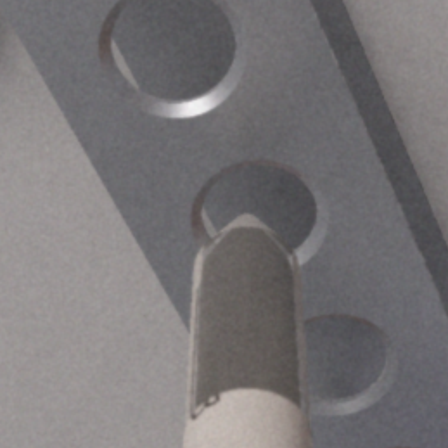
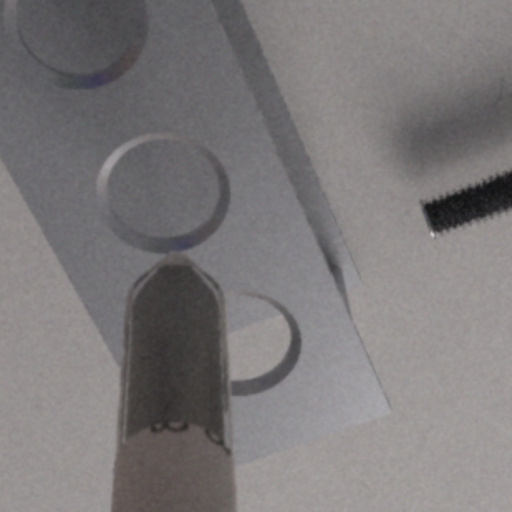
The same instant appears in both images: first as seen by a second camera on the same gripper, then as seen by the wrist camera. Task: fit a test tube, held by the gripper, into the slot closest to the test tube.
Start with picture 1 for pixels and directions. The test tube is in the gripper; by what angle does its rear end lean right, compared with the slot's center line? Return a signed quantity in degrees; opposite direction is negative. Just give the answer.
0

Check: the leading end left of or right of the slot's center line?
left

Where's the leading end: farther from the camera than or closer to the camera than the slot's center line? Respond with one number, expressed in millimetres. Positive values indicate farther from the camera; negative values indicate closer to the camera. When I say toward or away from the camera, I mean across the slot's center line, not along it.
-6.7

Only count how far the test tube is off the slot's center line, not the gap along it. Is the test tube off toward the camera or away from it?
toward

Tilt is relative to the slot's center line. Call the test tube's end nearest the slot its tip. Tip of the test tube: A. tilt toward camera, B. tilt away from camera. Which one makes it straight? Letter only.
A

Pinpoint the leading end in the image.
[246, 224]

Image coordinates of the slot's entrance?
[259, 220]

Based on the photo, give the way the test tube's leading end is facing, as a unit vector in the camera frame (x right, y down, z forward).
[0.00, -0.54, 0.84]

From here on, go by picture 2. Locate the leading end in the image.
[176, 261]

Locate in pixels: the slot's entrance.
[163, 194]

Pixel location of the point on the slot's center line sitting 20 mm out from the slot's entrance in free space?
[161, 248]

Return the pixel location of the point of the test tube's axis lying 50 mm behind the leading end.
[174, 443]

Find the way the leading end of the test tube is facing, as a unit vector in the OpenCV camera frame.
[0.00, -0.54, 0.84]

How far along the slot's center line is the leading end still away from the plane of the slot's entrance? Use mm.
12.3 mm

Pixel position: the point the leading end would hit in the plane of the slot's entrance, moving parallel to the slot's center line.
[176, 227]

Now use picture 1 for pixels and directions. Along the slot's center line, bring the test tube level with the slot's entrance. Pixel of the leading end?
[246, 187]

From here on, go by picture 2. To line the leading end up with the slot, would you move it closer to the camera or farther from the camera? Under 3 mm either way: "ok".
closer
